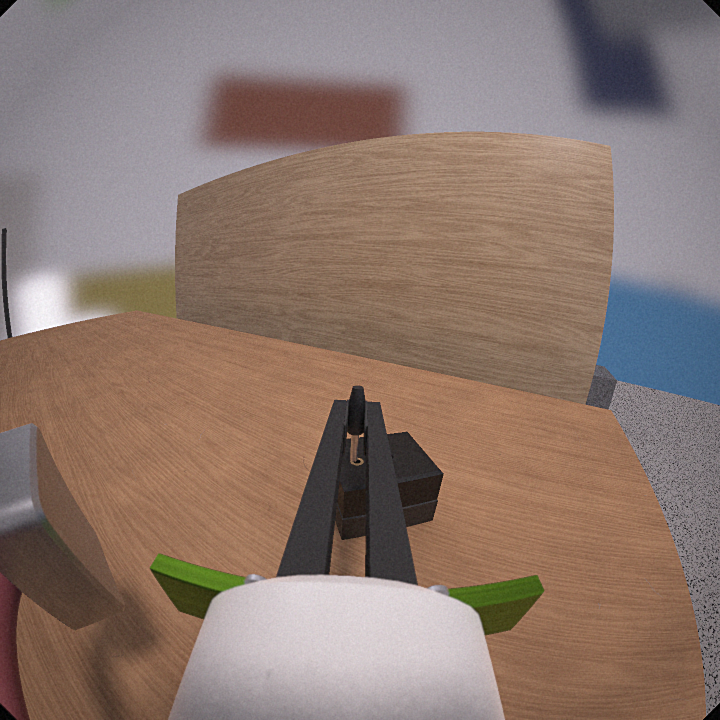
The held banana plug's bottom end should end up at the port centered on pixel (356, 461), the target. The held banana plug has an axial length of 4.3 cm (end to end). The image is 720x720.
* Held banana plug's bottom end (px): [353, 460]
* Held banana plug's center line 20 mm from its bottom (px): [355, 428]
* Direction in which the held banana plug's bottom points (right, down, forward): [-0.06, 0.96, 0.26]
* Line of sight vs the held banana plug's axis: 56°
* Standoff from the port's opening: 6.6 mm
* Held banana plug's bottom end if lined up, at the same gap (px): [357, 452]
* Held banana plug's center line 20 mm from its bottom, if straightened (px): [355, 429]
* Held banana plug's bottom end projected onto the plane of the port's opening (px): [353, 469]

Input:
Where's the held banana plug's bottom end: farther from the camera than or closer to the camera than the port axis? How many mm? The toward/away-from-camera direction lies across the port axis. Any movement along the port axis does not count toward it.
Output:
8.3 mm closer

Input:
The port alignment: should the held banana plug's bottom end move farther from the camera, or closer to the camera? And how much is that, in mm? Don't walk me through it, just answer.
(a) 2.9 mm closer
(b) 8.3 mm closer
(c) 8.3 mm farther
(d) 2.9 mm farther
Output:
c
